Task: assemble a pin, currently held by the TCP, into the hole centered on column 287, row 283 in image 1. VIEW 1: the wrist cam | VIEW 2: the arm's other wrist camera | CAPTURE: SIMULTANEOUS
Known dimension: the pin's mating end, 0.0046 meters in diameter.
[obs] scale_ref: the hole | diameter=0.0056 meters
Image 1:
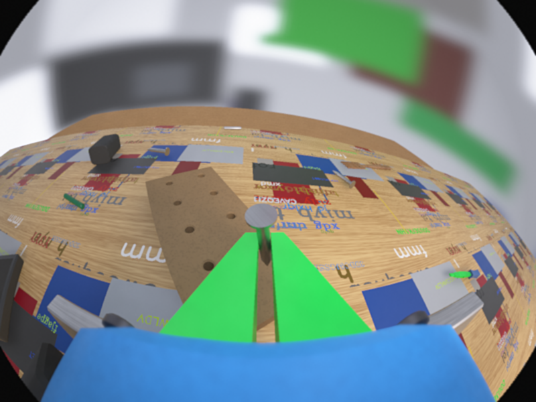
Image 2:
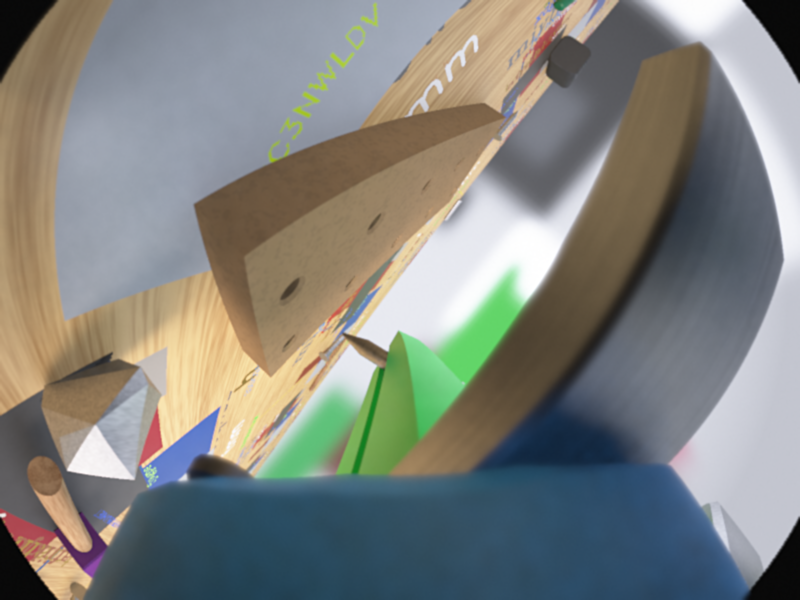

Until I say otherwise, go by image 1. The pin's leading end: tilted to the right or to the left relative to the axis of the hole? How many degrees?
9° right
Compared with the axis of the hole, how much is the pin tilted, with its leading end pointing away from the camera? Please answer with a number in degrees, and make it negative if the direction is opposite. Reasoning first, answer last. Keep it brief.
Leading end at (267, 265)
30 mm back along its center line: (261, 221)
If it were straight, that would be at (280, 214)
The difference has a component of 10.6 px nearer to the camera
At about 2.05 px/mm, that's 10.6 / 2.05 = 5.2 mm
Its tail end leans asin(5.2 / 30) = 10° that way, so its leading end points further from the camera
So: 10
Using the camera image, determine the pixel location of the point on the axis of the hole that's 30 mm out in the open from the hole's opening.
(306, 243)
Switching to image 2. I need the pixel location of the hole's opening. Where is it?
(290, 342)
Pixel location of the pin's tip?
(342, 333)
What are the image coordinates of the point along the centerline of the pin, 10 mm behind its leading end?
(374, 353)
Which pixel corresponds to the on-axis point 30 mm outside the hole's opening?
(375, 412)
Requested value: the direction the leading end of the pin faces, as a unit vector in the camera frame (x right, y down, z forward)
[-0.85, -0.48, 0.20]
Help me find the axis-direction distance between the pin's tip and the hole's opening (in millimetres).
9.9
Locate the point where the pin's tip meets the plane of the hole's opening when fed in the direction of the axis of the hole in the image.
(314, 309)
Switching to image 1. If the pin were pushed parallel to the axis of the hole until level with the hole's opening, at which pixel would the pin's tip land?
(264, 276)
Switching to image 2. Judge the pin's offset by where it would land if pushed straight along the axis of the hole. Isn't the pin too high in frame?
Yes
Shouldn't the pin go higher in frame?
No
